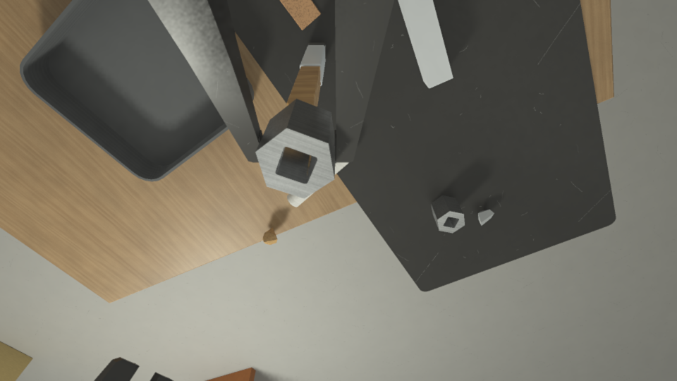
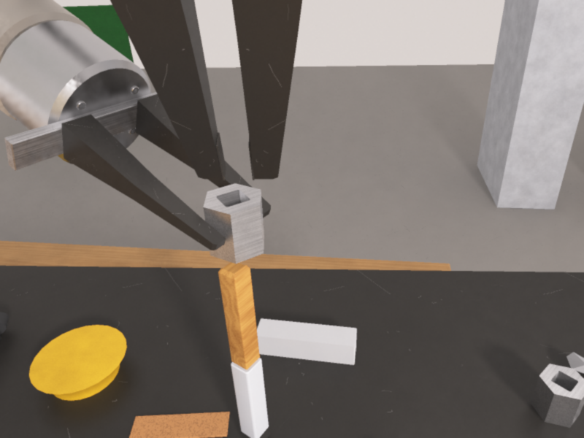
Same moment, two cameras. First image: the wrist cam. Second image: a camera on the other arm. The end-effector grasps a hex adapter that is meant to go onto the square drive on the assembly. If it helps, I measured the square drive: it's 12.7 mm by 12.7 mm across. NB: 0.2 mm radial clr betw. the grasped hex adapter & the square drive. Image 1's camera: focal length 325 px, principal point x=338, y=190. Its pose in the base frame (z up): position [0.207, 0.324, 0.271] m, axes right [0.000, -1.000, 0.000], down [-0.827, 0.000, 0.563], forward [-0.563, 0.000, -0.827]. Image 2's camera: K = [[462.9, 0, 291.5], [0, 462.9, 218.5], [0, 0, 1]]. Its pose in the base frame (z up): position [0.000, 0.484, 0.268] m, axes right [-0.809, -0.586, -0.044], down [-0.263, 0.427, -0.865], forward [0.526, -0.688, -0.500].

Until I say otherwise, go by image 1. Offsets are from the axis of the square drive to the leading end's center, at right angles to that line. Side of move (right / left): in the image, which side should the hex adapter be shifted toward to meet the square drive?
Left
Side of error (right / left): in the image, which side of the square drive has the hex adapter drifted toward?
Right
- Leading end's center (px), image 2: x=238, y=246
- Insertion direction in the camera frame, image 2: [0.04, 0.87, 0.50]
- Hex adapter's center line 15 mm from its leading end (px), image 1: x=300, y=148
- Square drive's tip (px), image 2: x=233, y=266
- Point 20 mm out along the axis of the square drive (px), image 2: x=229, y=235
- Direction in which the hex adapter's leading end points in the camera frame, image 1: [0.01, -0.59, 0.81]
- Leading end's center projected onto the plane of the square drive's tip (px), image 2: x=240, y=266
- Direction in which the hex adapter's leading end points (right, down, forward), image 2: [0.02, 0.85, 0.53]
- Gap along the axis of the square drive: 13 mm
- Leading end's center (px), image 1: x=303, y=132
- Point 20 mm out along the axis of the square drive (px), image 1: x=295, y=133
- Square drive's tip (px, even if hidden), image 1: x=300, y=115
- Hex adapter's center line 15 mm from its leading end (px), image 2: x=235, y=221
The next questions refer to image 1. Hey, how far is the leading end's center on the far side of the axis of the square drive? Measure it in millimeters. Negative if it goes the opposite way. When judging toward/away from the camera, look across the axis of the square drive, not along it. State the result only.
2
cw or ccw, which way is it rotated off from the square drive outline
cw
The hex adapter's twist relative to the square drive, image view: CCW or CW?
CW
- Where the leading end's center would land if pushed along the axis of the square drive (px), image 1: x=306, y=120
